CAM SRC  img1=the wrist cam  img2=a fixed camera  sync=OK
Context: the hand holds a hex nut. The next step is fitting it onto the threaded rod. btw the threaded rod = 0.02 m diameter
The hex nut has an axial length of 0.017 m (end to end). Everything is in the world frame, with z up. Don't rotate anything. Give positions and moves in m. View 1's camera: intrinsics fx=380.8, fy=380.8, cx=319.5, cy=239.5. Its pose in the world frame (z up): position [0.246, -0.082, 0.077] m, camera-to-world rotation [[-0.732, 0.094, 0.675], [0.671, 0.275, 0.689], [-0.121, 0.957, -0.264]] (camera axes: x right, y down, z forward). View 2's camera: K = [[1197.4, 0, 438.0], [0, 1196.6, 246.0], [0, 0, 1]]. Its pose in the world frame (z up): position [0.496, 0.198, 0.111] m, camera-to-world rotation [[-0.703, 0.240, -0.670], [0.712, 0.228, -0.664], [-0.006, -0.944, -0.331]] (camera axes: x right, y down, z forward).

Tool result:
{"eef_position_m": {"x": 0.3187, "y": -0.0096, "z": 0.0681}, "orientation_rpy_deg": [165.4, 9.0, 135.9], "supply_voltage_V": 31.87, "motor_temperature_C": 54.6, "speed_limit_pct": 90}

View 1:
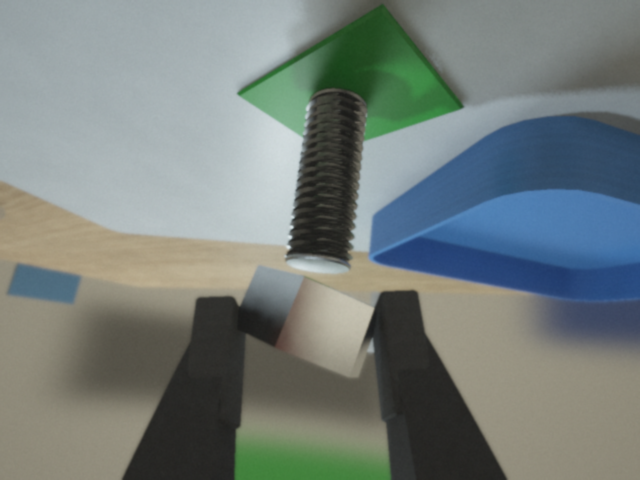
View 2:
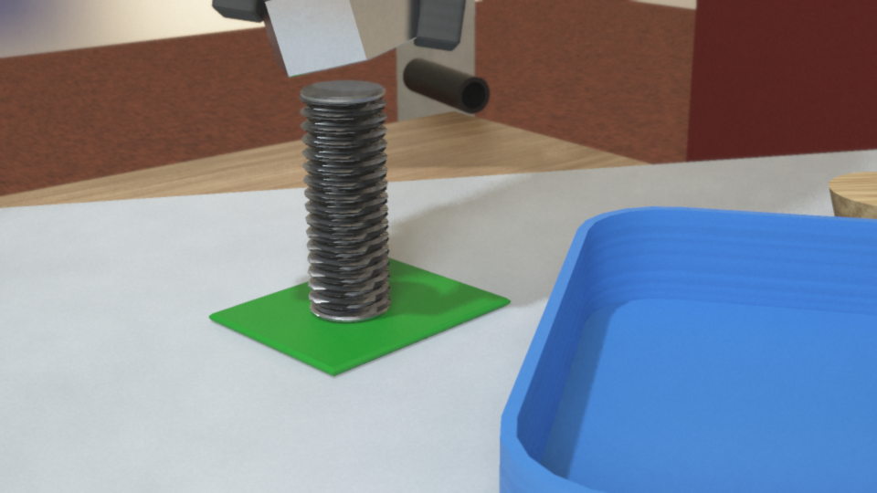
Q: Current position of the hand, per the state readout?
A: {"x": 0.3187, "y": -0.0096, "z": 0.0681}
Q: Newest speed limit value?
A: 90%
